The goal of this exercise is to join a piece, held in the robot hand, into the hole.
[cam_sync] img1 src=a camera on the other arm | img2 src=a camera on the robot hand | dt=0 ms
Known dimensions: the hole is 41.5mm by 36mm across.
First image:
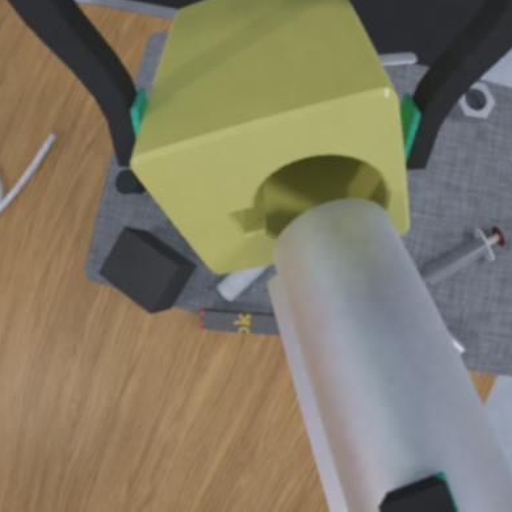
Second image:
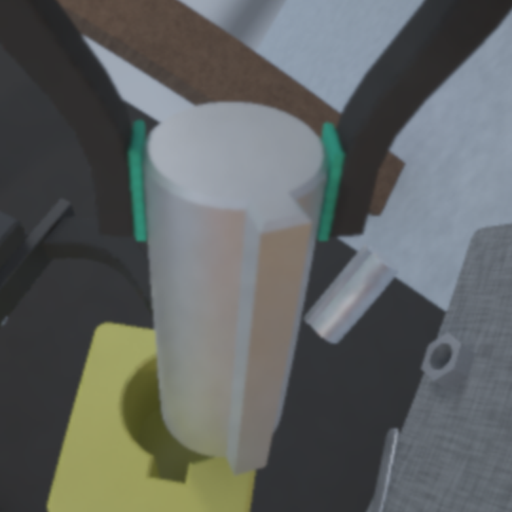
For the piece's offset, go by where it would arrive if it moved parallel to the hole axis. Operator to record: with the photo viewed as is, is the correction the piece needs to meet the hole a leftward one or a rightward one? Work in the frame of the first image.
Leftward
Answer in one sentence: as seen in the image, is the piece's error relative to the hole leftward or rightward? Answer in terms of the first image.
Its error is rightward.
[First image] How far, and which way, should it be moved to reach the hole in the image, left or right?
1.2 mm left
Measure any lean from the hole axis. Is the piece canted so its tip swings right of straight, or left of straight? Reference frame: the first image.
Left
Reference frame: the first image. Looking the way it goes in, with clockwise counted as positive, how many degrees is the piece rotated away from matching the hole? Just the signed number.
-28
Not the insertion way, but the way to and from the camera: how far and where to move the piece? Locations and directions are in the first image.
11.5 mm closer to the camera
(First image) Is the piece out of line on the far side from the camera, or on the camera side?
On the far side from the camera, 11.5 mm.
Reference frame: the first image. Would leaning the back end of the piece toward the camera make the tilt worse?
Yes
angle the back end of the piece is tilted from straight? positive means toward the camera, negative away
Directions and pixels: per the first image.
+2°
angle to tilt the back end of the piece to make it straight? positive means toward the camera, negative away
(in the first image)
-2°
